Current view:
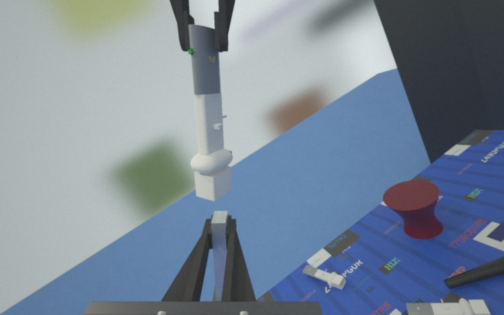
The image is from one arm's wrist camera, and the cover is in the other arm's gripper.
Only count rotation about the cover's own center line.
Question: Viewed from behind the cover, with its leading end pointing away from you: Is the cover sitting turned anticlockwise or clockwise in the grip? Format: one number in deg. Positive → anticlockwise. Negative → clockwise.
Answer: -28
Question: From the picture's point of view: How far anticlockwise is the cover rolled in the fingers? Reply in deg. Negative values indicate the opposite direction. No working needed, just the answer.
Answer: -28
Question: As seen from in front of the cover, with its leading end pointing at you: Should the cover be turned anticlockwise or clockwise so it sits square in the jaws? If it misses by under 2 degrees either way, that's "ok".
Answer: Clockwise
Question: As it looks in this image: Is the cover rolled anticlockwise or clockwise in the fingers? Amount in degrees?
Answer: Clockwise, 28 degrees
